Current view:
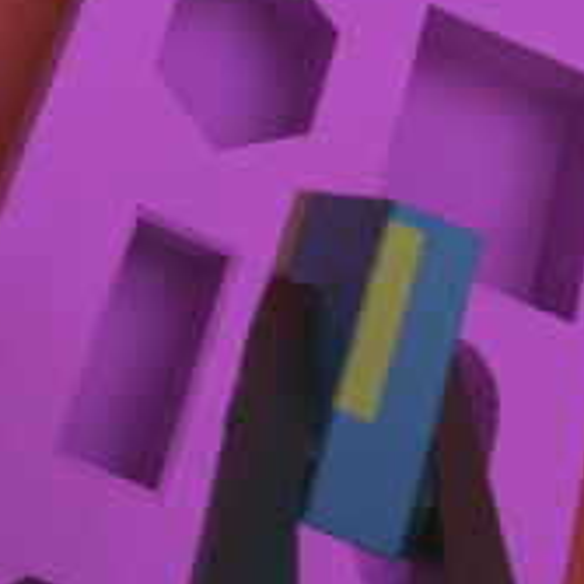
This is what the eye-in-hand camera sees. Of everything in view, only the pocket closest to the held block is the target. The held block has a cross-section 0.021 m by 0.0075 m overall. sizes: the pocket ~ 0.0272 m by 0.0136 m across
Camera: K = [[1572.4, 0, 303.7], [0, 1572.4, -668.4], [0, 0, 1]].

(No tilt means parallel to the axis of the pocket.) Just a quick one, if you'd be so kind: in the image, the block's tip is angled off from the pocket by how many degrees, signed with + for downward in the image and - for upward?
-4°
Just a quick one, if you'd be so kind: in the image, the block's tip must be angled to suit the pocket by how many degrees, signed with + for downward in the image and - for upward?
+4°
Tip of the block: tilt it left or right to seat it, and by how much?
Left by 7°
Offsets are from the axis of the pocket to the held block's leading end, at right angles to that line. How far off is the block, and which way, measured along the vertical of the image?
3.5 mm toward the top
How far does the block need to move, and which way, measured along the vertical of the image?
3.5 mm toward the bottom
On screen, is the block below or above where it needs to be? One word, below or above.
above
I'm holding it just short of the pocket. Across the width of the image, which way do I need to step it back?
To the left.
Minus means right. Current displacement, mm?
-1.9 mm
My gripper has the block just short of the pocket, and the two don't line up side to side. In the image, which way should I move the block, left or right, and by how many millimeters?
Left, 1.9 mm
